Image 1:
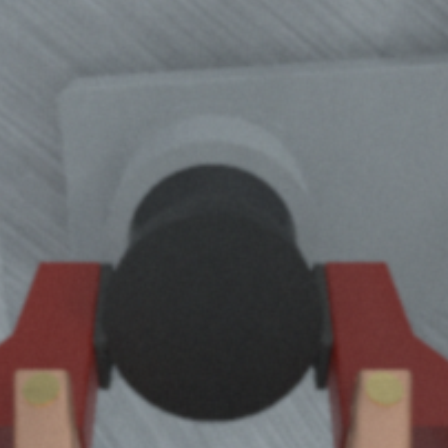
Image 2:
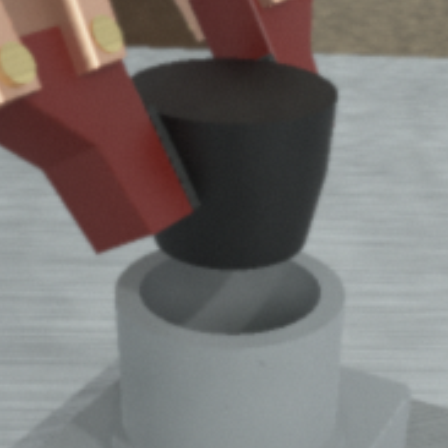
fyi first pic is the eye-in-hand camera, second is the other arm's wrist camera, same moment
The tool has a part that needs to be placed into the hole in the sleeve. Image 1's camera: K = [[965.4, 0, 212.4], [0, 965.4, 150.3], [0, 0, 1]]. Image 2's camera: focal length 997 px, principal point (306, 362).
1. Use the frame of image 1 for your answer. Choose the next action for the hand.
It's lined up and straight, so push it straight in.
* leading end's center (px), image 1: (212, 265)
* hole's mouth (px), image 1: (212, 246)
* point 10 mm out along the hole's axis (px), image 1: (212, 267)
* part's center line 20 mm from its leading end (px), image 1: (212, 315)
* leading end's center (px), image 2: (230, 235)
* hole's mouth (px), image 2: (230, 288)
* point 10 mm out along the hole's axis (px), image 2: (231, 228)
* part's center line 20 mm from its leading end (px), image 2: (231, 102)
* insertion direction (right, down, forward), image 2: [-0.05, 0.84, 0.54]
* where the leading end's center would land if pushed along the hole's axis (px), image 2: (230, 288)
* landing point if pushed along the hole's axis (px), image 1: (212, 246)
